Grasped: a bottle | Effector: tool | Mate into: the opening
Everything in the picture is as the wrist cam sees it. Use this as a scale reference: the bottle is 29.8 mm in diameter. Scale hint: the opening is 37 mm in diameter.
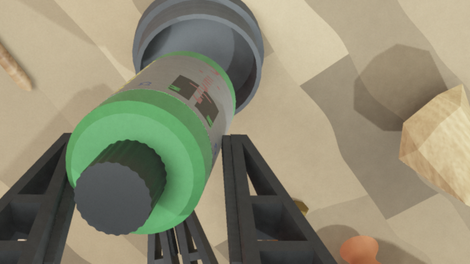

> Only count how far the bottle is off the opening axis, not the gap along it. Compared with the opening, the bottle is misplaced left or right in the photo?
Left
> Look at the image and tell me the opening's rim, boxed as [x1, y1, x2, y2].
[140, 18, 256, 121]
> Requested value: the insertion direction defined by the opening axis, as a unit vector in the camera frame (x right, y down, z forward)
[-0.03, -0.54, 0.84]
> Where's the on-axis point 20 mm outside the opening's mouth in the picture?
(199, 106)
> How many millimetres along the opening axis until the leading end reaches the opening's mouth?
14.1 mm
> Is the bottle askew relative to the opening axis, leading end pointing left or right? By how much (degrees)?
Right, 11°
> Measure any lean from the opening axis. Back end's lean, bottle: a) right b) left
b
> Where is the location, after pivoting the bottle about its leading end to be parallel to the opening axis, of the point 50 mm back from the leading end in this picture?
(184, 214)
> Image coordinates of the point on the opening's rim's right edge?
(256, 73)
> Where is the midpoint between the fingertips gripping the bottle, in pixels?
(156, 140)
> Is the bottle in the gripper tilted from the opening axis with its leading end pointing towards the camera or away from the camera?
Away
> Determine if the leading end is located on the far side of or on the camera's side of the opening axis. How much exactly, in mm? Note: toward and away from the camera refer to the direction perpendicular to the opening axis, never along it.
Far side, 1.1 mm
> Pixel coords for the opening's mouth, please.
(198, 73)
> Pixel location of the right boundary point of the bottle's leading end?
(229, 101)
